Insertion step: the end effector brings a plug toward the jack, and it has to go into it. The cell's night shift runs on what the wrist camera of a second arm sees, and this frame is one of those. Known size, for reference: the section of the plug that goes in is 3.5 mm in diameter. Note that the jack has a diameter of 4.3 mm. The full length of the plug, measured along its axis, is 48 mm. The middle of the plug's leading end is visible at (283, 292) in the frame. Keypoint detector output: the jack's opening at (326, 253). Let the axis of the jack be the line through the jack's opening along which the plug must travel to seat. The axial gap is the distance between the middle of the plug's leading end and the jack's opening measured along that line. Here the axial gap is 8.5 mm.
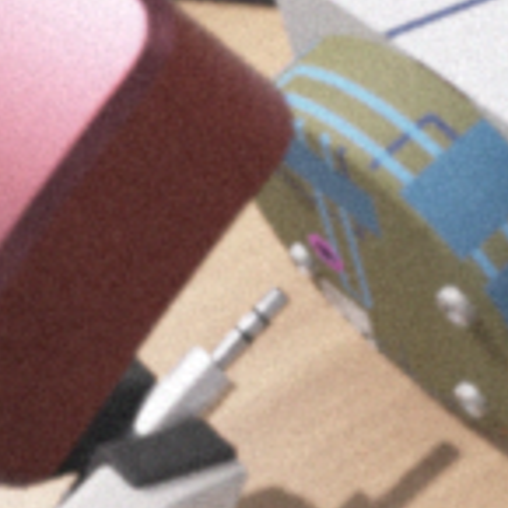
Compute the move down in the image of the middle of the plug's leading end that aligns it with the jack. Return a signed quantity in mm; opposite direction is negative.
0

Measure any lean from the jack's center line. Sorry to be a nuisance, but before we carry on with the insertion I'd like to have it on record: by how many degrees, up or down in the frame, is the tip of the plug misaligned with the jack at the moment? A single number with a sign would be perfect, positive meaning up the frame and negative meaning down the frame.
+3°

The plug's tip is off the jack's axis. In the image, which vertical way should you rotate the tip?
Down

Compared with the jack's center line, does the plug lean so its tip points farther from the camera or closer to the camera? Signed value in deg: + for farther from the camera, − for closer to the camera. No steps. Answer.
-5
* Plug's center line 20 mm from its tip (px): (186, 398)
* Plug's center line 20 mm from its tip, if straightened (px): (181, 391)
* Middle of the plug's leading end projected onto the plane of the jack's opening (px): (326, 252)
